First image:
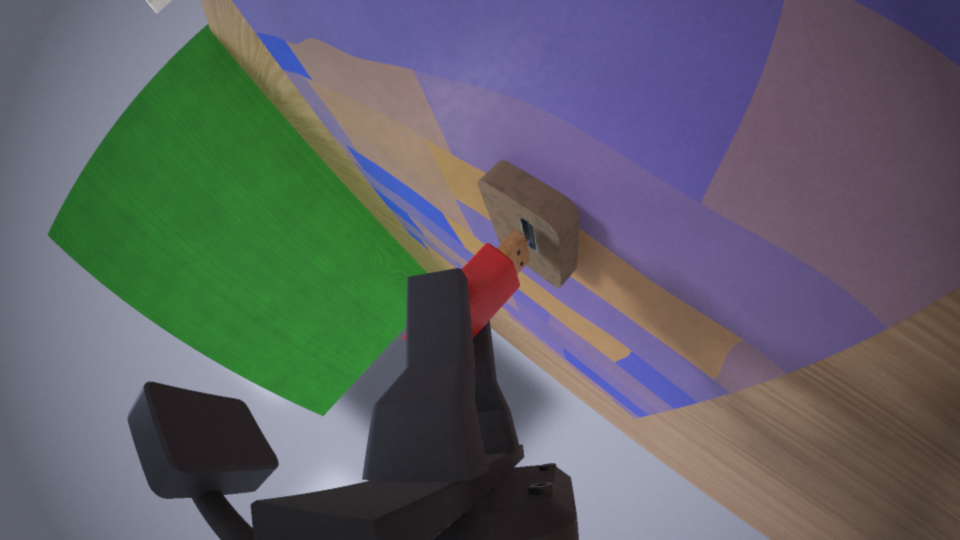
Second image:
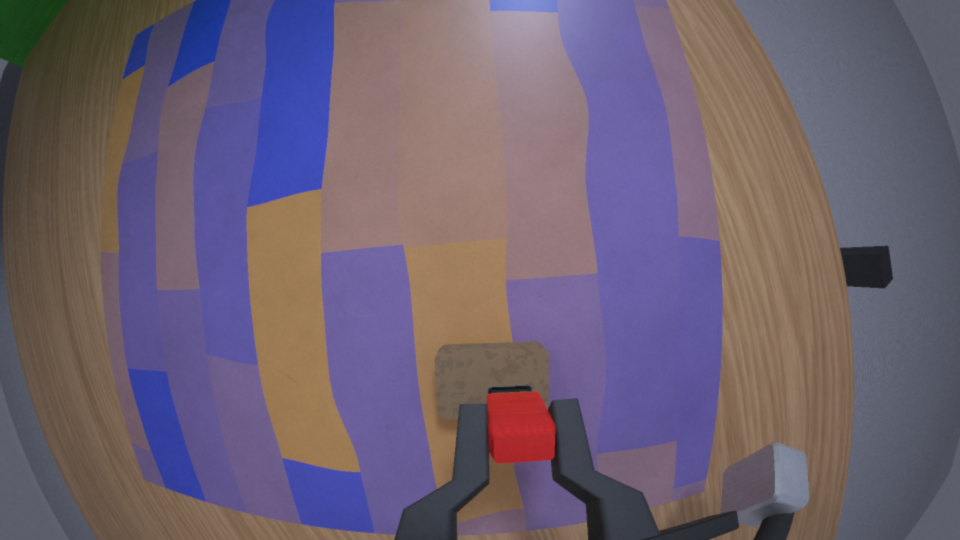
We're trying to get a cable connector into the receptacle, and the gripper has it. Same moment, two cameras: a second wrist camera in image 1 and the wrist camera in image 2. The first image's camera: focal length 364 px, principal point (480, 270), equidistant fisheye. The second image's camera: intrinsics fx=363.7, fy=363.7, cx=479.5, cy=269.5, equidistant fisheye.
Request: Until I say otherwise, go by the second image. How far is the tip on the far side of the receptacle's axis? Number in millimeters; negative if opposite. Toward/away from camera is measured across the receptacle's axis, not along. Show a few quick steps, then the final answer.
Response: The second image: tip at (511, 397), receptacle at (510, 391)
The first image: tip at (523, 245), receptacle at (528, 235)
Let g be the gap along the axis, d the offset away from the second image's camera, and s the offset to the right in the second image
s ≈ 0.0 mm
In the second image it looks 2.0 mm out along the axis: 0.35 g + 0.94 d = 2.0
In the first image it looks 3.1 mm out along the axis: 0.95 g - 0.18 d - 0.26 s = 3.1
Solving: g = 3.4 mm, d = 0.9 mm
Answer: 0.9
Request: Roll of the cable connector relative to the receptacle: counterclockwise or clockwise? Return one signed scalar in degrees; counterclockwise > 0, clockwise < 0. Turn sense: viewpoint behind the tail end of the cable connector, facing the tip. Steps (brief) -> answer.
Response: Across its tip, its midline runs from (489, 397) to (533, 395)
Matched to the receptacle, that would run from (489, 397) to (533, 395)
So it's rolled about 0°
Answer: 0
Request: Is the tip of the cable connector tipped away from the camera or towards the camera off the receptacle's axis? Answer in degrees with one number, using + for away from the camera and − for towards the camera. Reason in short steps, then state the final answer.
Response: If it were straight, the cable connector would be seen about 21° from end-on
It's seen about 21° from end-on
Its tail end leans 21 - 21 = 0°
Answer: 0
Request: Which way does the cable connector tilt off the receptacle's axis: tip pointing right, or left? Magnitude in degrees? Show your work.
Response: Tip at (511, 397)
30 mm back along its center line: (520, 432)
If it were straight, that would be at (520, 432)
The difference has a component of 0.1 px right
At about 3.49 px/mm, that's 0.1 / 3.49 = 0.0 mm
Its tail end leans asin(0.0 / 30) = 0° that way
Answer: 0°
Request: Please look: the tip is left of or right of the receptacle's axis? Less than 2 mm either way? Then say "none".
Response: none
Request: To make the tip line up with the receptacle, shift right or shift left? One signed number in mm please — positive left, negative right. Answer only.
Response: 0.0
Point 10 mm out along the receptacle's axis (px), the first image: (505, 260)
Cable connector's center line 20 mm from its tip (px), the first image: (474, 298)
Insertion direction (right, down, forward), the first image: [0.67, -0.72, 0.16]
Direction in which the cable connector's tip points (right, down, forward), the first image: [0.67, -0.72, 0.16]
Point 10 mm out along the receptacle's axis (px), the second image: (512, 401)
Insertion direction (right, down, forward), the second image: [0.00, -0.01, 1.00]
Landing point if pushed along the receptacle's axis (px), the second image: (510, 393)
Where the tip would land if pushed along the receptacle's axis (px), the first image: (531, 236)
